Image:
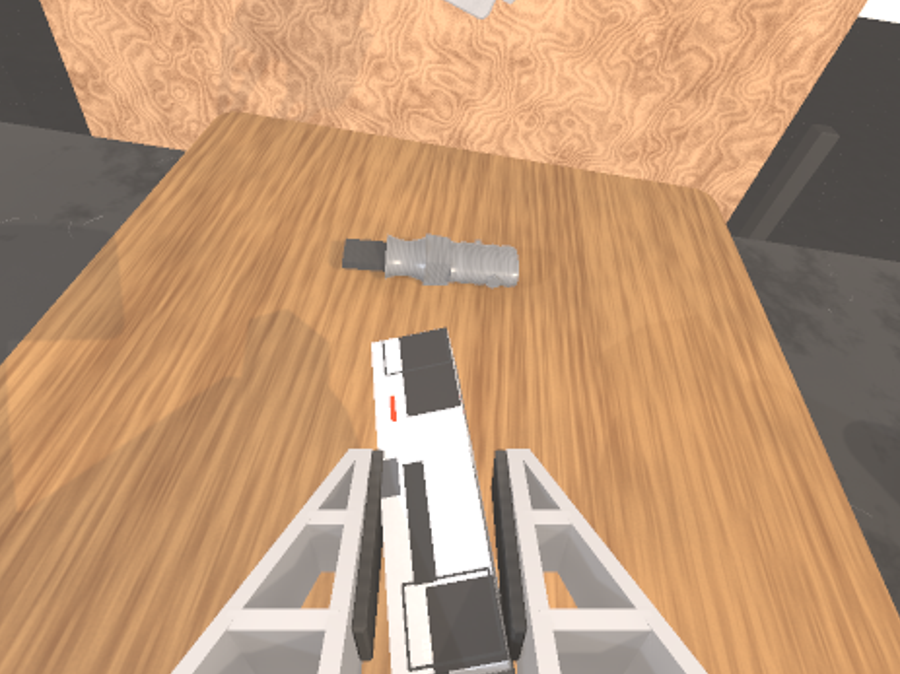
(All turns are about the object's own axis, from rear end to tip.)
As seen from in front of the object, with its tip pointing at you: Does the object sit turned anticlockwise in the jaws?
no
